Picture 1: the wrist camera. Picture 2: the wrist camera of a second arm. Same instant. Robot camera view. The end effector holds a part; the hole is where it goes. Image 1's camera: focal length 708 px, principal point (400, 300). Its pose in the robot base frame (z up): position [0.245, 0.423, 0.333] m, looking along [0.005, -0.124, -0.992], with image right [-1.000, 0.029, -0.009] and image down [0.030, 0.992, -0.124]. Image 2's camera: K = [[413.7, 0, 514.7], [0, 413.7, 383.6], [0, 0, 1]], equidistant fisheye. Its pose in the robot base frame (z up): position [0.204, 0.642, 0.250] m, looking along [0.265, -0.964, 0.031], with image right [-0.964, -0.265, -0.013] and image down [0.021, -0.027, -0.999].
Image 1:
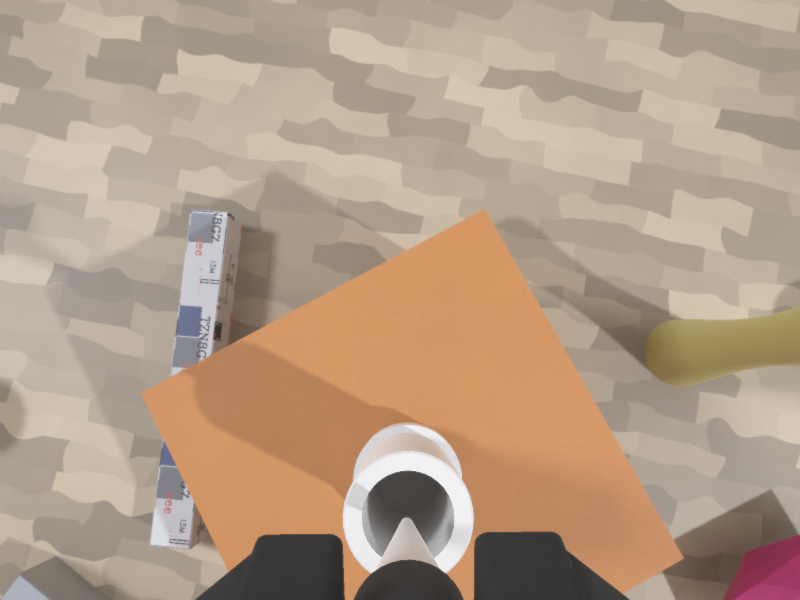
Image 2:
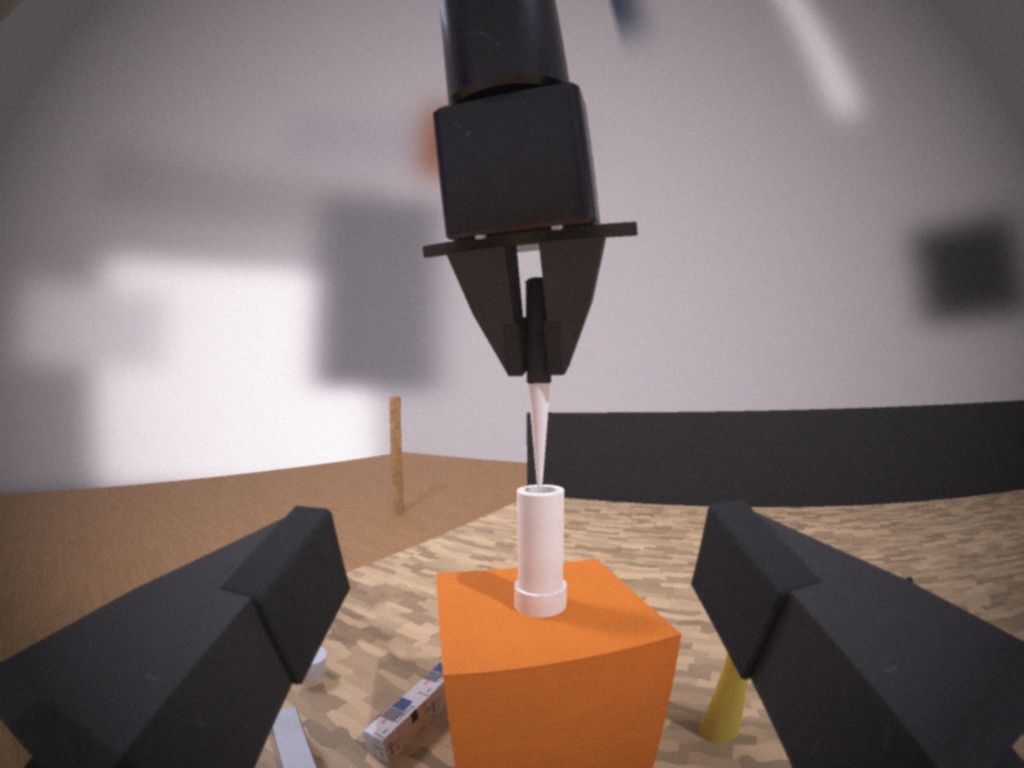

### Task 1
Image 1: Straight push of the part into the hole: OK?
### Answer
Yes. It's lined up and straight, so slide it straight in.
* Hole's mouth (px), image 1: (408, 517)
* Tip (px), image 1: (406, 523)
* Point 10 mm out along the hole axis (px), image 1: (408, 529)
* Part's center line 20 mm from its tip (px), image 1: (407, 549)
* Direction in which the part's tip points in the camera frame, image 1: [0.01, 0.12, 0.99]
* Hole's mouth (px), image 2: (540, 489)
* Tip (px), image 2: (539, 488)
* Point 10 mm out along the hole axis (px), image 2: (540, 469)
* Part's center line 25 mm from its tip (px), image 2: (539, 437)
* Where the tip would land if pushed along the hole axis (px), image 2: (539, 490)
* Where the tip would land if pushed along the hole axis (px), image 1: (406, 522)
